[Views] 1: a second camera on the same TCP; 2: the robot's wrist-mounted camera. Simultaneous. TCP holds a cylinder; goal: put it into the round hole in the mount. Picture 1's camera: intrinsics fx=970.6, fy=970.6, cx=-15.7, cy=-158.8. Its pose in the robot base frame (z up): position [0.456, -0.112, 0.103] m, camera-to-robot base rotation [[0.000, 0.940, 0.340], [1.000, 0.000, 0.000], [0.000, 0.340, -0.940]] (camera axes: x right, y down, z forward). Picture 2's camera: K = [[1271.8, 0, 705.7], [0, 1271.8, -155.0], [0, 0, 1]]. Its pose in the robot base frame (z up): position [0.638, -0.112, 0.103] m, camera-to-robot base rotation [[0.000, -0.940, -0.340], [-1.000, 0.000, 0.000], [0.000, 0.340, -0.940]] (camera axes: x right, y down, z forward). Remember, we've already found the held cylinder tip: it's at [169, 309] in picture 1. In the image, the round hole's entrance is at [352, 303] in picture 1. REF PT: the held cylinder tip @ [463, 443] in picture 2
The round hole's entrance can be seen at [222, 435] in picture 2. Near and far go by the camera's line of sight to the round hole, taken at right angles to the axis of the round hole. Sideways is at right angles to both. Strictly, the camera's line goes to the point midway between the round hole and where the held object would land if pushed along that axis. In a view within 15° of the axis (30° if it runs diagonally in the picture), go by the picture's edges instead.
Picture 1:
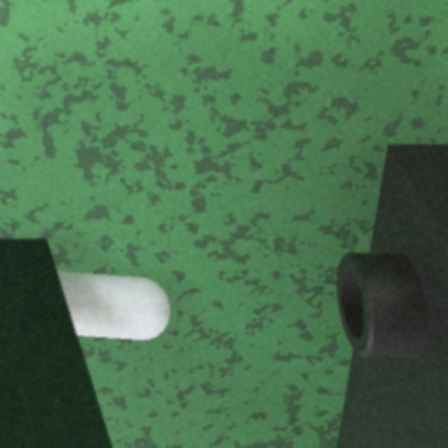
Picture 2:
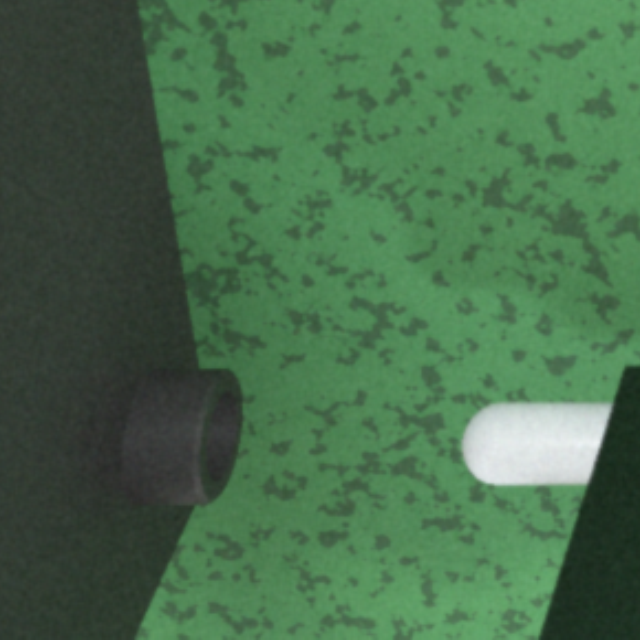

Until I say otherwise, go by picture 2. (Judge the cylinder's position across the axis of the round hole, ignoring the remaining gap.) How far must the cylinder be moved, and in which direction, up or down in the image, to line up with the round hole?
1 mm up
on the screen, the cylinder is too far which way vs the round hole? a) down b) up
a
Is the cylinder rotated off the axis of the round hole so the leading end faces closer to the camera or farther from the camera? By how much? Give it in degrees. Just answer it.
Closer, 3°
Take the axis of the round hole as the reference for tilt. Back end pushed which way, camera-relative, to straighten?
Toward the camera.
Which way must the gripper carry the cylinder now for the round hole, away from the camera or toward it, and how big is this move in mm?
Away from the camera, 1 mm.
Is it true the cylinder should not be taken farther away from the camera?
No
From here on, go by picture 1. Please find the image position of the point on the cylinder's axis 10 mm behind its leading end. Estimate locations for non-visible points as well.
[85, 304]
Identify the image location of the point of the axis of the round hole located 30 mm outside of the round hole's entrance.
[102, 303]
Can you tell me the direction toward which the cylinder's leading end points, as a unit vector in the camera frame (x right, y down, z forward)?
[1.00, 0.05, -0.03]
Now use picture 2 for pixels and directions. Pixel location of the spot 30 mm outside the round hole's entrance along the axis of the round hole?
[551, 435]
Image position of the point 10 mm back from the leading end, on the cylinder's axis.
[574, 442]
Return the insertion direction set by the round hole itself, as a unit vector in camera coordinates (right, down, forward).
[-1.00, 0.00, 0.00]
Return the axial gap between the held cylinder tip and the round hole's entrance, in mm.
22 mm
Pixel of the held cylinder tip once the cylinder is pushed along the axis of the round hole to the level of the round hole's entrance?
[218, 443]
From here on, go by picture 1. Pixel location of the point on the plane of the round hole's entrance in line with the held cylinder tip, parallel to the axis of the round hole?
[354, 309]
